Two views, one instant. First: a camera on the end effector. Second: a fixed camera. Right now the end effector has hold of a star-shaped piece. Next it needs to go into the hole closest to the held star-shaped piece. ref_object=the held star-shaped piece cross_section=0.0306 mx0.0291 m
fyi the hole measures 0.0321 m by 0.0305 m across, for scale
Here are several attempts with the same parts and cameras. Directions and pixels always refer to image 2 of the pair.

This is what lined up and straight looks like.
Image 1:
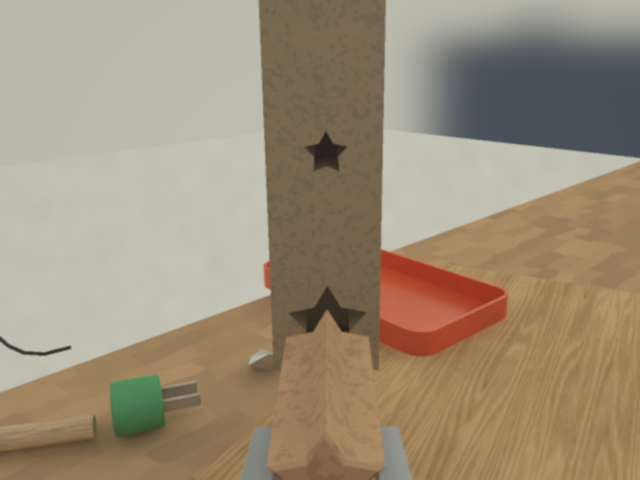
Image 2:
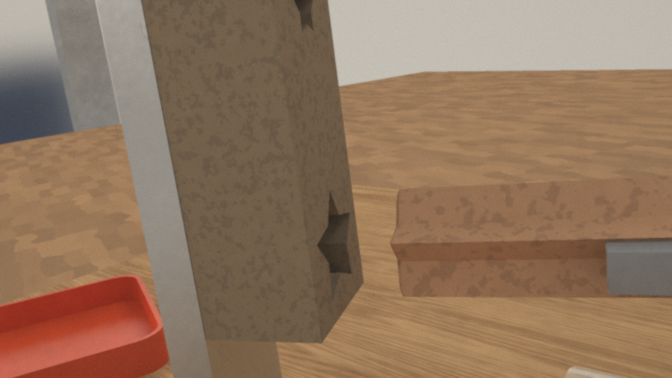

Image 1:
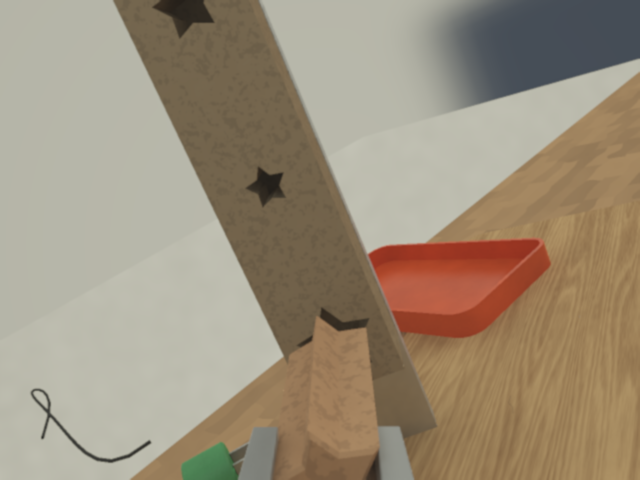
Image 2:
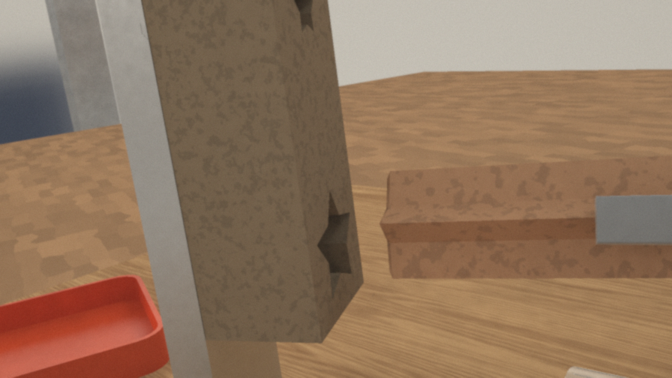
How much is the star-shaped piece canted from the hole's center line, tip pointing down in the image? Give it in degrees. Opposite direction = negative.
0

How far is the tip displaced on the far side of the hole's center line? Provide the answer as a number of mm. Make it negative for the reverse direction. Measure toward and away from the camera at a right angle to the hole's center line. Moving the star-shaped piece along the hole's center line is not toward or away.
-1.5

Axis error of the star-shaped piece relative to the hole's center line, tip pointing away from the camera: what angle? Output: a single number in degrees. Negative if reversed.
0
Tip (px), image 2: (392, 225)

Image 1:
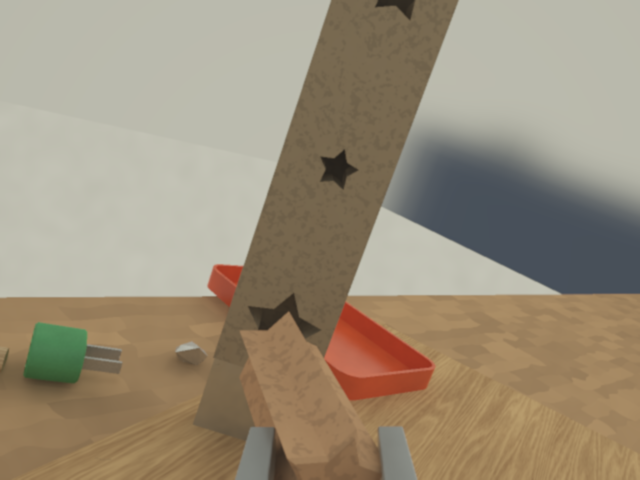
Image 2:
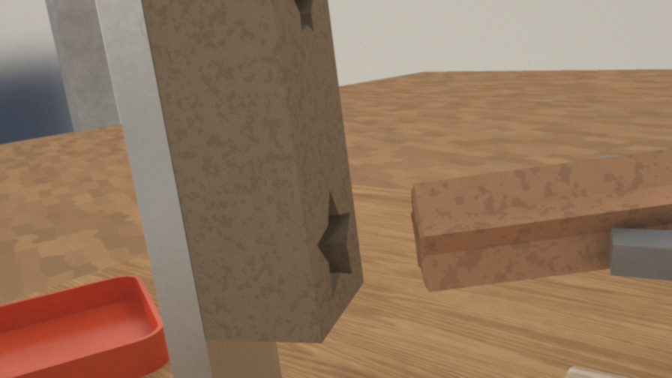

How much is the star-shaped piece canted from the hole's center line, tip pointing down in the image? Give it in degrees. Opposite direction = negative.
6

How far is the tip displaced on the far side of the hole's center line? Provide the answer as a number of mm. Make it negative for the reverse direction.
-2.0

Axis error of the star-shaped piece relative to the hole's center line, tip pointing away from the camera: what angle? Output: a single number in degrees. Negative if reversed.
-16
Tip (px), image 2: (416, 238)

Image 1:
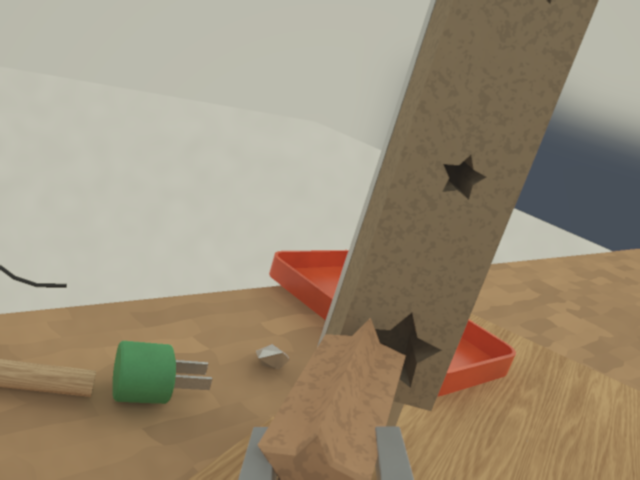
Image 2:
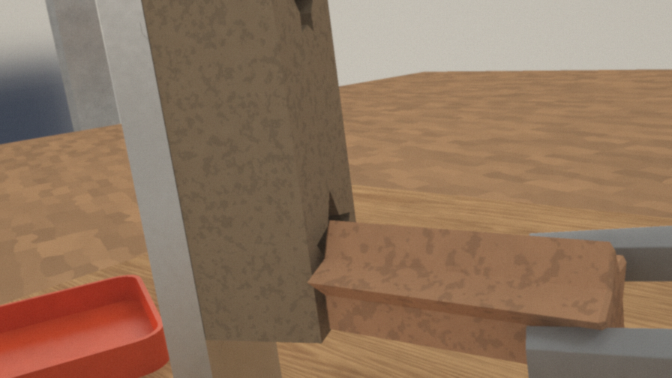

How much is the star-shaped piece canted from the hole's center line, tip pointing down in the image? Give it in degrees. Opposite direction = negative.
-6

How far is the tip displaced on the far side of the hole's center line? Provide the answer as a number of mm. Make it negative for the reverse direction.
-10.5

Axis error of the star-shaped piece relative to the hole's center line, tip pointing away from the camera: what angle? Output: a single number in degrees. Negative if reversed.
13
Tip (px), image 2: (336, 271)

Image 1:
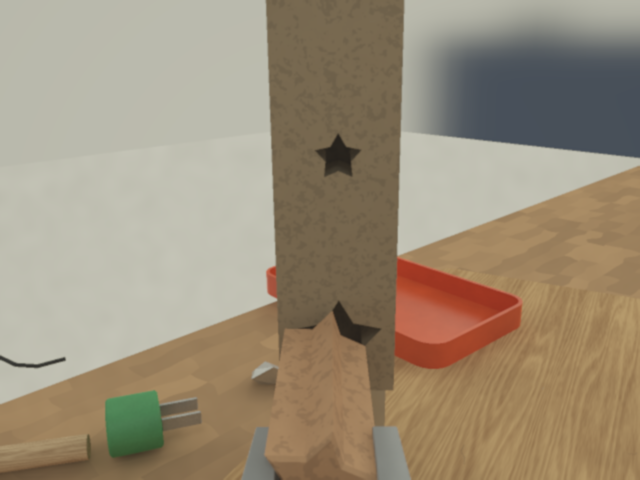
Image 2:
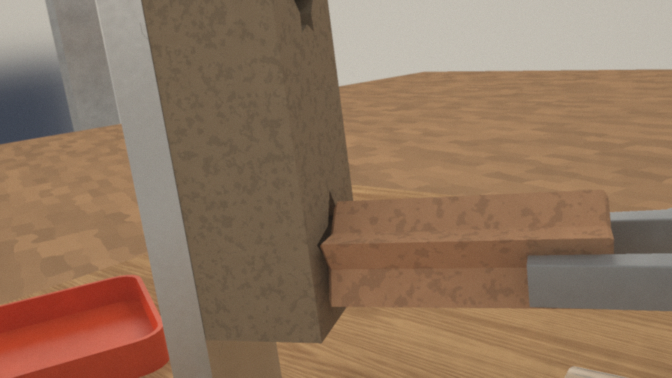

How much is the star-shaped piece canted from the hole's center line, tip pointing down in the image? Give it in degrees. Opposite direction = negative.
0

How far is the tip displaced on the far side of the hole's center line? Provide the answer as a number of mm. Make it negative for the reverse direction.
-5.3

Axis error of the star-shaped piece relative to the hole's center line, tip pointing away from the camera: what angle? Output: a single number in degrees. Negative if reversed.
0
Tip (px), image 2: (336, 256)

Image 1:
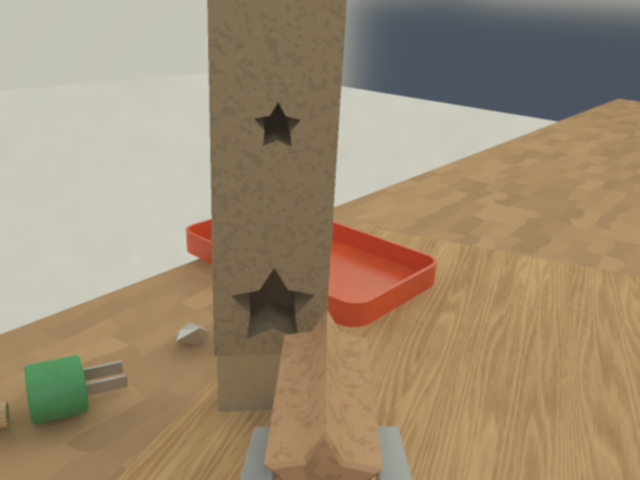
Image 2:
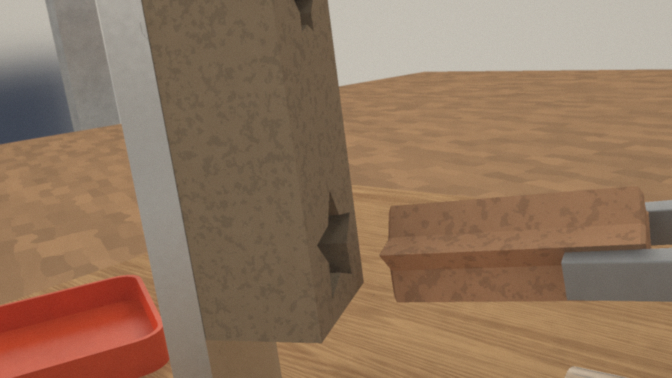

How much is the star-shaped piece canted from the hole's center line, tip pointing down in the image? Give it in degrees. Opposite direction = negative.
2

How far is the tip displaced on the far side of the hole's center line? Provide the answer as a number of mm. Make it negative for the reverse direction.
21.3

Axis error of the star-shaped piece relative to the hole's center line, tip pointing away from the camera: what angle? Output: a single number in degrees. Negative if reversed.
9
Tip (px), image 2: (396, 253)
